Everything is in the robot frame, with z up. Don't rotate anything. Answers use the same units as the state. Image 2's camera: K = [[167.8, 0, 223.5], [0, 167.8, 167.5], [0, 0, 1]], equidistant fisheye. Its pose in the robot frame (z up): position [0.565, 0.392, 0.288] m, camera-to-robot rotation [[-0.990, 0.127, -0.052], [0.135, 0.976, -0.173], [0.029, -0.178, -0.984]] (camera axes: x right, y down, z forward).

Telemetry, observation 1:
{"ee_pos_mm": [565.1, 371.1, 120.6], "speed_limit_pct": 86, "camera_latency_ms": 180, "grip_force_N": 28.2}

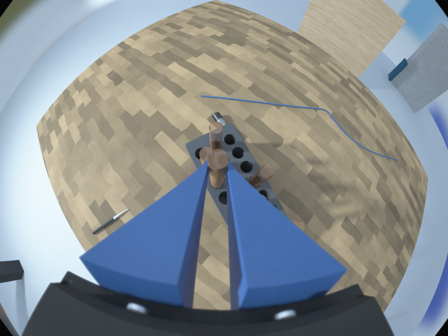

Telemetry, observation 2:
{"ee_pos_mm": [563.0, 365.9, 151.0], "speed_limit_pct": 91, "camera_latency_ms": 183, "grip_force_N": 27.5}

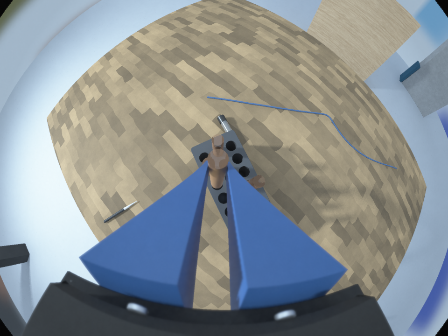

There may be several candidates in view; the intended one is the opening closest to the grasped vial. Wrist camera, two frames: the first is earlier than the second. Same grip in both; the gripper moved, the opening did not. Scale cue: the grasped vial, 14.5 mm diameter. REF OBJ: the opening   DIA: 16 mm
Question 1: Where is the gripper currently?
[563.0, 365.9, 151.0]
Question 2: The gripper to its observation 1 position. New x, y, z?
[565.1, 371.1, 120.6]
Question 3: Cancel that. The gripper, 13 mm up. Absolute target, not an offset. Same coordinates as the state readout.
[563.0, 365.9, 164.0]
